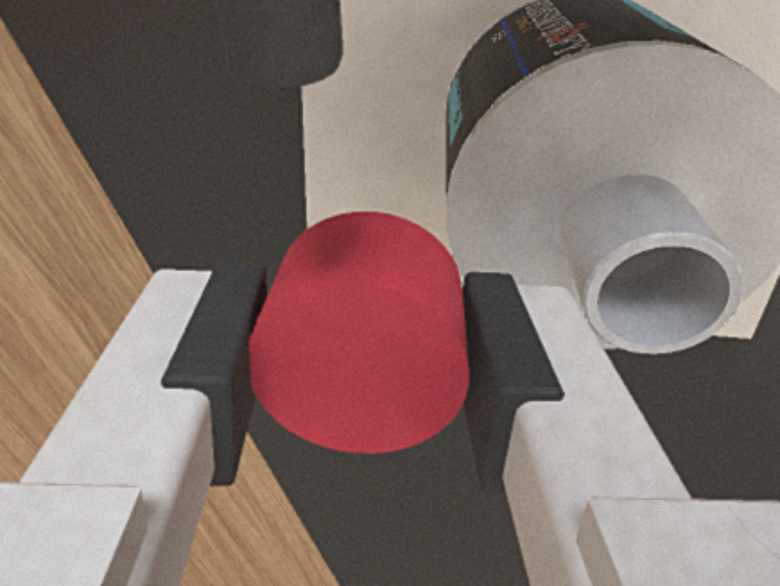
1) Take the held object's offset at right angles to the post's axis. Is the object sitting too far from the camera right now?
No
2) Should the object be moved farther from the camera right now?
Yes
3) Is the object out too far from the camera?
No
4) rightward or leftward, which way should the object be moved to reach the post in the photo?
rightward
